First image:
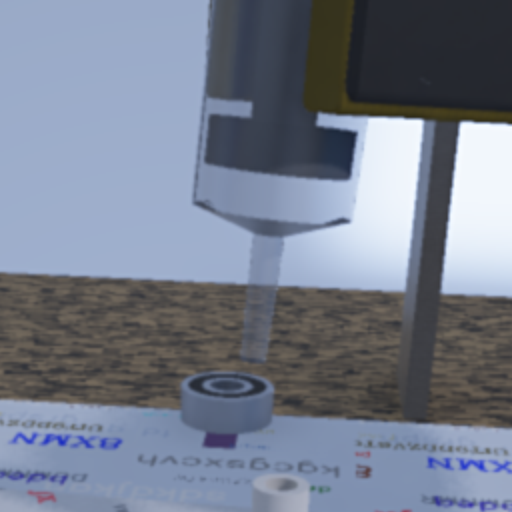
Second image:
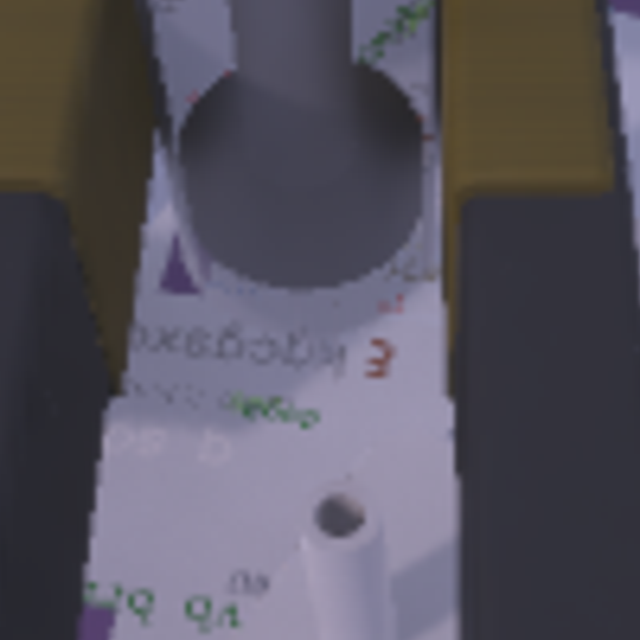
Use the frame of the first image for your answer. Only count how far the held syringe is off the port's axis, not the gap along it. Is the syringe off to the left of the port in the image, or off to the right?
It's off to the left.
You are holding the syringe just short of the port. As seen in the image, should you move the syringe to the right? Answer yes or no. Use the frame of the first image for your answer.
Yes
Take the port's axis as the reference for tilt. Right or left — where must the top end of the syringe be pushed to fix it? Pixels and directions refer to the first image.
It must be pushed to the left.
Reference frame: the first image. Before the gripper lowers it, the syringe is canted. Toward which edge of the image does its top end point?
Right
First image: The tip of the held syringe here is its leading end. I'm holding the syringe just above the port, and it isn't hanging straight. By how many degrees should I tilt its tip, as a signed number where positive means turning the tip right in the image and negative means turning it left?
4.5°
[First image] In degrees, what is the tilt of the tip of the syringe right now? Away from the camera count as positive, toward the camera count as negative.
-4.6°
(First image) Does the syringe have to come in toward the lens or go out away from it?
out
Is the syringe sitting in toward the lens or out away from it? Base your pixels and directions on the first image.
in
